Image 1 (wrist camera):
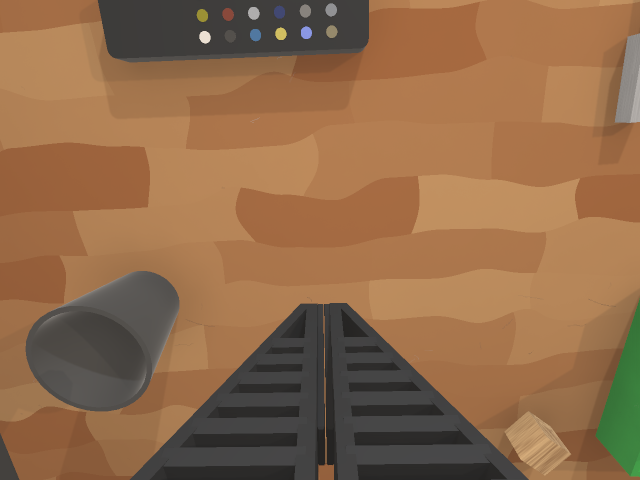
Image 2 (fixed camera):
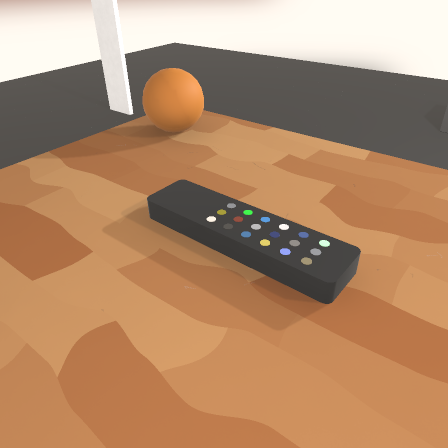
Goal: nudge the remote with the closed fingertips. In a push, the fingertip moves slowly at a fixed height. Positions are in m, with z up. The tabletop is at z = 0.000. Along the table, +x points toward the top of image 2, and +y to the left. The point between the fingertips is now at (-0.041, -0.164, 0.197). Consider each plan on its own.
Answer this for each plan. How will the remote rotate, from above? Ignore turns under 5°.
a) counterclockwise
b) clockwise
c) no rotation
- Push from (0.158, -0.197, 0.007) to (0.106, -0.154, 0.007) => a
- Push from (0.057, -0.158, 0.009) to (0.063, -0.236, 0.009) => a
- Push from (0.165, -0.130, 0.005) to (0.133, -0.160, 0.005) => c
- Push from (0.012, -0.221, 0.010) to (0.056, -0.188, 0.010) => c
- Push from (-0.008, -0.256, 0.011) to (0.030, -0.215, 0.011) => c
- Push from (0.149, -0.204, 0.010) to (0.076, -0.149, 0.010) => a
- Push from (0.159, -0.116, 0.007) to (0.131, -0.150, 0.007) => c
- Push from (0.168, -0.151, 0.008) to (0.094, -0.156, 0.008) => a
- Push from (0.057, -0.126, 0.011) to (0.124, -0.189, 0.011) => b
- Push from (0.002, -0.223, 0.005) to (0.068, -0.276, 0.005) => a
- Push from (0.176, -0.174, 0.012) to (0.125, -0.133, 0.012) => a
